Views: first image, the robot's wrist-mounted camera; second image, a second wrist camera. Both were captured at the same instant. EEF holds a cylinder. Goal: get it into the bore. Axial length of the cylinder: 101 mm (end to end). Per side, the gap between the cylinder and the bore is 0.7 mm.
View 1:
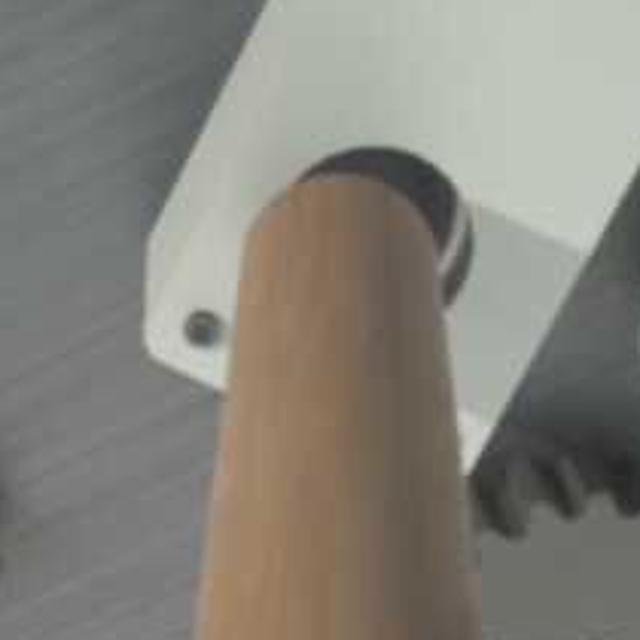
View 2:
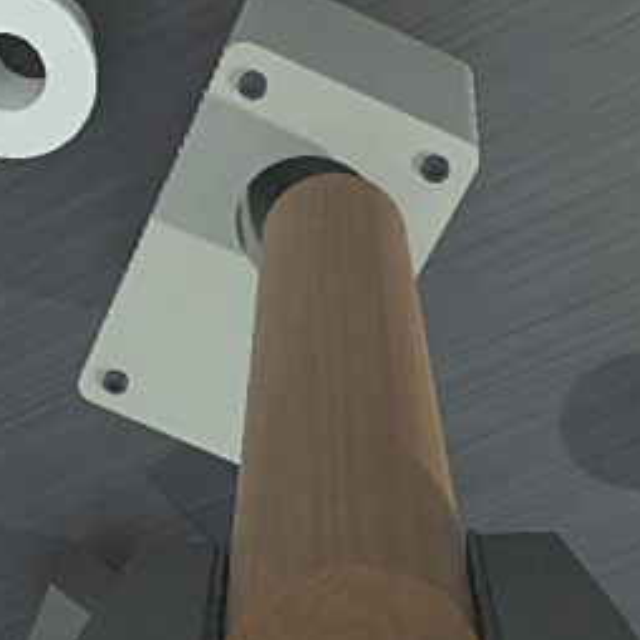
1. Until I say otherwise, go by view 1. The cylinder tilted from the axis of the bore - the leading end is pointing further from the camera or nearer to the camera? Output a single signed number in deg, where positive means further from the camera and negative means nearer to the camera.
-3.2

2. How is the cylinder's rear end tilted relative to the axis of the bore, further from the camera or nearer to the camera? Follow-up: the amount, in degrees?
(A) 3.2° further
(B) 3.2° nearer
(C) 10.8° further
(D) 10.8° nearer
A

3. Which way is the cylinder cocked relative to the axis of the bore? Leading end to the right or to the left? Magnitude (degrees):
5.3° right

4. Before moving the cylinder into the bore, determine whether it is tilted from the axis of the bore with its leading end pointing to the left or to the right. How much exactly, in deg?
5.3° right

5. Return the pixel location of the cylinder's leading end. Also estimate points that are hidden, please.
(339, 268)

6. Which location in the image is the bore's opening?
(372, 245)

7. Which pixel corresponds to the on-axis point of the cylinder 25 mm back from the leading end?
(339, 359)

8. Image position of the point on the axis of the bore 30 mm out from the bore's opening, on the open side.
(399, 327)

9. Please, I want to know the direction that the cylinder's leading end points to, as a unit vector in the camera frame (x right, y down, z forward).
[0.00, -0.38, 0.93]

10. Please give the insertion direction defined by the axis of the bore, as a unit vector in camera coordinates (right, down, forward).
[-0.07, -0.30, 0.95]

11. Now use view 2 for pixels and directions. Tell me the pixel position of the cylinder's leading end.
(334, 242)

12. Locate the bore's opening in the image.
(310, 225)

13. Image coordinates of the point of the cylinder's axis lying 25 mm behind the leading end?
(337, 309)

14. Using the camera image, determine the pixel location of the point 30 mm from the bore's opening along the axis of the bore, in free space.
(293, 318)

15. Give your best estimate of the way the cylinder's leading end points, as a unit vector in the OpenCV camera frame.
[0.03, -0.39, 0.92]

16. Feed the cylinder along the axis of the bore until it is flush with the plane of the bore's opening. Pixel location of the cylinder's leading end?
(337, 222)

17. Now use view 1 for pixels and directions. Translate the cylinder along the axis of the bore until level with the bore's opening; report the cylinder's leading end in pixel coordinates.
(334, 250)

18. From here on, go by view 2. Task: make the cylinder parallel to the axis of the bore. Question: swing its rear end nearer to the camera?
no
